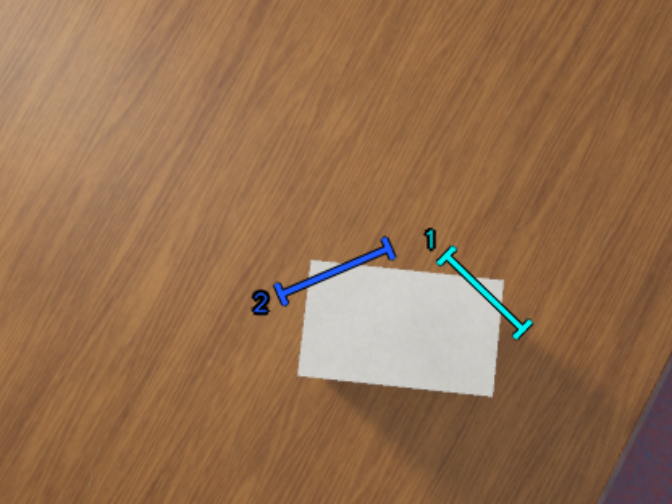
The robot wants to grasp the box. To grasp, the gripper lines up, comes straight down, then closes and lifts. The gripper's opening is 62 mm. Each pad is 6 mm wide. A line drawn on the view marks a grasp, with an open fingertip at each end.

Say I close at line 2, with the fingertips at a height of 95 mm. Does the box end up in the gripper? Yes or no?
No
